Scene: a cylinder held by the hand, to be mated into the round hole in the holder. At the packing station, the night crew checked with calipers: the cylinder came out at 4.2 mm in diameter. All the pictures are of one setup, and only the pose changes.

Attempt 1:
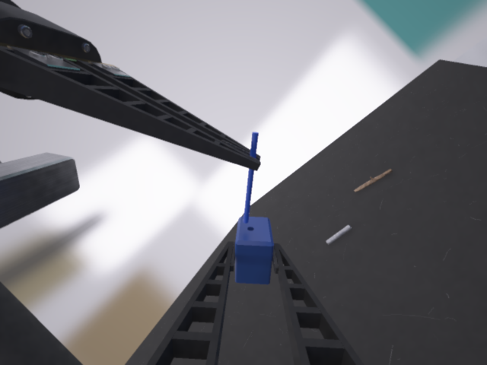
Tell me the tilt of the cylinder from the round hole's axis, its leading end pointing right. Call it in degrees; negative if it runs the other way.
-4

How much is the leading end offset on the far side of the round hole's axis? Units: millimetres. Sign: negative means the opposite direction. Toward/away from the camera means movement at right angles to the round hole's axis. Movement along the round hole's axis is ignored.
0.2
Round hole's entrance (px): (250, 228)
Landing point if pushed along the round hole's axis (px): (245, 228)

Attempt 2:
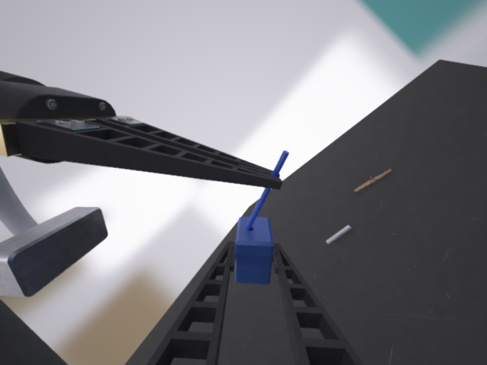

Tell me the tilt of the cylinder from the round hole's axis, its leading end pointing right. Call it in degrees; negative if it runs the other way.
-18
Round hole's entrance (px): (250, 228)
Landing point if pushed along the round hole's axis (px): (248, 228)

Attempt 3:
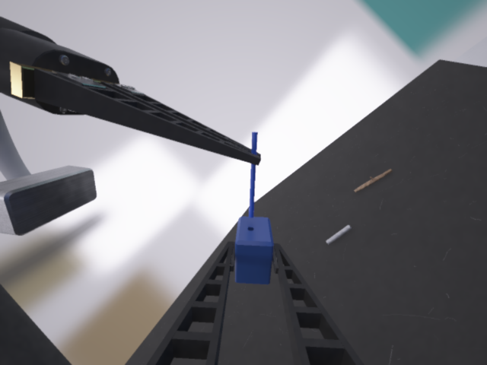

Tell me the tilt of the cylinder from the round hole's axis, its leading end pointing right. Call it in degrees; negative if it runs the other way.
0

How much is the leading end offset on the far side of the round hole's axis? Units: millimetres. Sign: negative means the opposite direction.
10.9
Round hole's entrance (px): (250, 228)
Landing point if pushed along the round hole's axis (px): (251, 221)

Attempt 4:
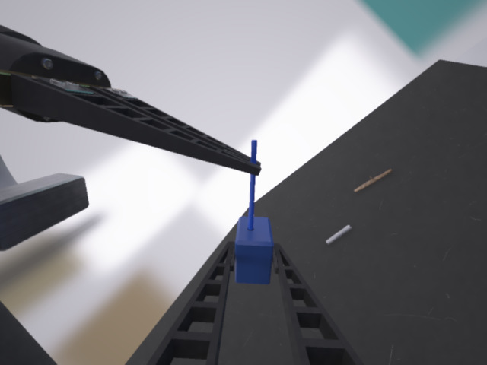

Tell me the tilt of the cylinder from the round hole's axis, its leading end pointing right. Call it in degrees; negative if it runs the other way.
0

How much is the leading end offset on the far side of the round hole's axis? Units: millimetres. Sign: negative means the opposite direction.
0.0
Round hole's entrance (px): (250, 228)
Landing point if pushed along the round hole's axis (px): (250, 228)

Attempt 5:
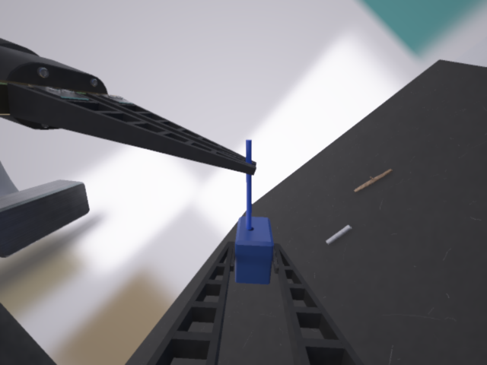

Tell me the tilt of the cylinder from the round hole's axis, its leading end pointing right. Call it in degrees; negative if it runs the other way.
2

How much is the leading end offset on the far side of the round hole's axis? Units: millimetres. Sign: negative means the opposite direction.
0.1
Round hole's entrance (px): (250, 228)
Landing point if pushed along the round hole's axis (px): (248, 228)

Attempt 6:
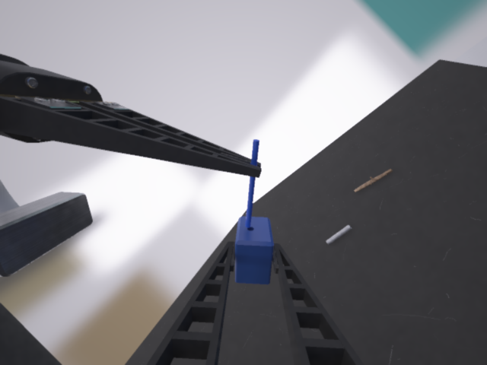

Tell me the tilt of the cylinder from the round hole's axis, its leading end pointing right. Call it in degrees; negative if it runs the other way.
-3

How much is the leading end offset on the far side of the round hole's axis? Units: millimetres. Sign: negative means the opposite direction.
0.1
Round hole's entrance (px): (250, 228)
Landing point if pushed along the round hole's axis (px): (247, 228)

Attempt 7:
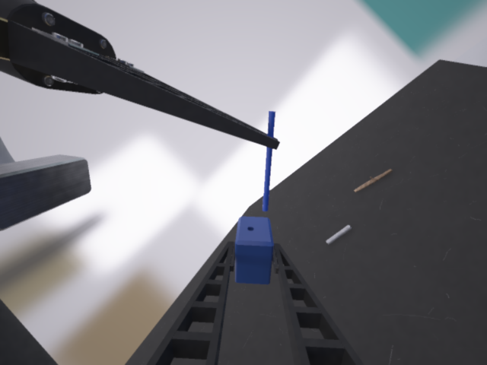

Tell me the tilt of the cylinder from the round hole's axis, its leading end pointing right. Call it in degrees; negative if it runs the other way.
0

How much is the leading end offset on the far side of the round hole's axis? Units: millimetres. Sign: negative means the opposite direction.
-1.5
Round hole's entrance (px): (250, 228)
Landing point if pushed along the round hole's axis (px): (263, 230)

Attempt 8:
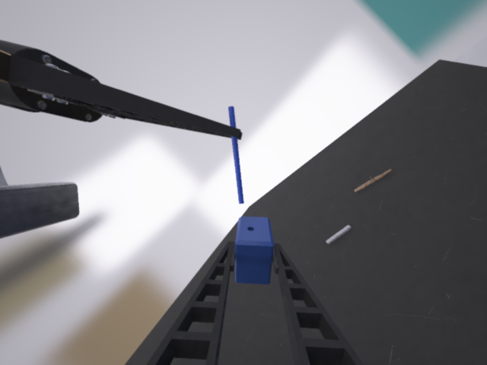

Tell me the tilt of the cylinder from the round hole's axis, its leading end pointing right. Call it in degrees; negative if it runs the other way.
8

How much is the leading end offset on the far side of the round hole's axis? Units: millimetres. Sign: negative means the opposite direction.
-2.8
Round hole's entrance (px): (250, 228)
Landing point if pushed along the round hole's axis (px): (240, 230)
